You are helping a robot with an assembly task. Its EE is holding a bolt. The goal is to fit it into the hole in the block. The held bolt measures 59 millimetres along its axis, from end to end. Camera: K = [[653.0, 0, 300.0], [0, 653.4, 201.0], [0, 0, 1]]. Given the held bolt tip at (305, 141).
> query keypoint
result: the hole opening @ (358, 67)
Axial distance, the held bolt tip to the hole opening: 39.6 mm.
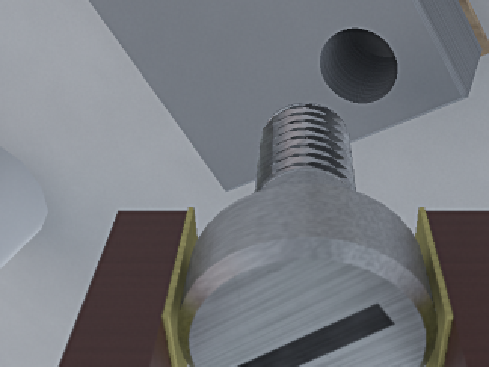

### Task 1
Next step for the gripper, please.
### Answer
Tilt the bolt's back end 19 degrees to the left, pivoting on its tip. Move the bolt 1 mm to the right. Then push it straight in.
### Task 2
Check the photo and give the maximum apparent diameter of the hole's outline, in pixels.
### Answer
80
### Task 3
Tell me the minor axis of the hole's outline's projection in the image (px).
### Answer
72
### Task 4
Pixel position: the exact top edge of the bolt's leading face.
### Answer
(305, 103)
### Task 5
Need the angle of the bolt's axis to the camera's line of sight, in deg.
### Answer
30
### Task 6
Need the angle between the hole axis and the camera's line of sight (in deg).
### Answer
28
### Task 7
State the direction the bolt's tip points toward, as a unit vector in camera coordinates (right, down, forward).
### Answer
[0.00, -0.58, 0.81]
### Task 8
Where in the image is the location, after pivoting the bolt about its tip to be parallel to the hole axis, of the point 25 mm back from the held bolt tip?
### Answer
(262, 206)
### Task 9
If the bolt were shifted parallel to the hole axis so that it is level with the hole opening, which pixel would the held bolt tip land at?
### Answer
(353, 66)
